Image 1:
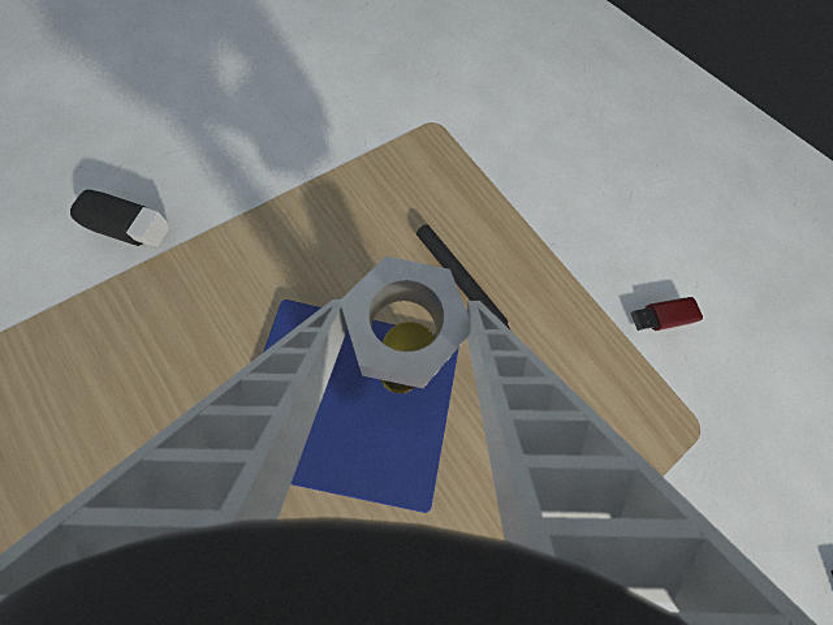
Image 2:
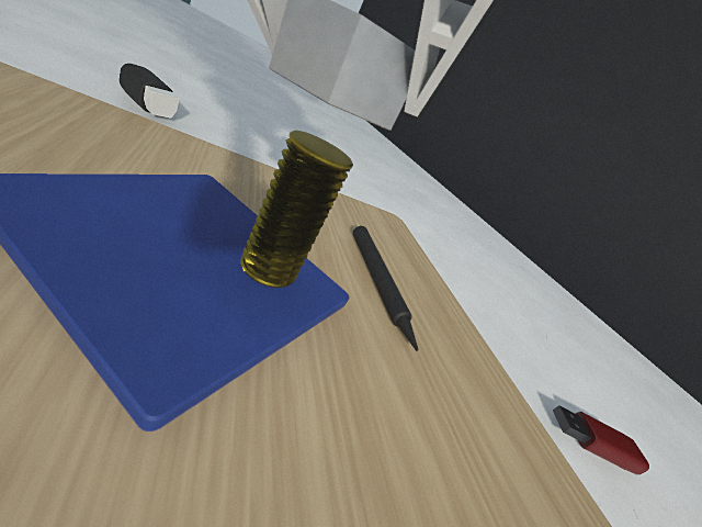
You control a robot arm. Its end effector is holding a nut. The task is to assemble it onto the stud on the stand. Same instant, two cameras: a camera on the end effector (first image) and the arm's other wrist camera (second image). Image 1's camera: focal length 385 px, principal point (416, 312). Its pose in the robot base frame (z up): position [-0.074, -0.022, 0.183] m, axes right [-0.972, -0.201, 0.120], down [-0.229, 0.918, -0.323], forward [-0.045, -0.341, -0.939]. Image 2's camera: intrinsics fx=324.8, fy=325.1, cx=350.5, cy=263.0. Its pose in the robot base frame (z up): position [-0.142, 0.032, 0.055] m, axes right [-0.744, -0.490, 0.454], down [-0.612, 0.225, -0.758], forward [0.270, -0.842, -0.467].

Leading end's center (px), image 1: (403, 331)
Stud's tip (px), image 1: (410, 348)
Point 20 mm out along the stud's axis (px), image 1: (416, 335)
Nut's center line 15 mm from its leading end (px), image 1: (405, 319)
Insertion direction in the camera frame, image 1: [-0.12, 0.32, 0.94]
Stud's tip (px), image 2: (323, 147)
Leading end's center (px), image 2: (334, 98)
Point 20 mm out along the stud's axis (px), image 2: (350, 85)
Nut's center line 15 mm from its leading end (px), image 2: (354, 47)
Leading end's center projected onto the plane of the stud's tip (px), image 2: (316, 140)
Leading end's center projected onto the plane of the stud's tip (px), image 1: (400, 341)

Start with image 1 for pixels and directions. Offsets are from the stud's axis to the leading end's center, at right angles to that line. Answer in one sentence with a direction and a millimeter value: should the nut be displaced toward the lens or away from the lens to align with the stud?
It should be displaced 1 mm toward the lens.

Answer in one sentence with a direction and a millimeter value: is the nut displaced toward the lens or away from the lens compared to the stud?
It is displaced 1 mm away from the lens.

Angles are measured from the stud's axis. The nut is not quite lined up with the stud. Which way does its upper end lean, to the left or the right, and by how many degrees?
To the left, 2°

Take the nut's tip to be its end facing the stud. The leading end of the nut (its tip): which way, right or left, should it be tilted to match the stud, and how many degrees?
Left, 2°
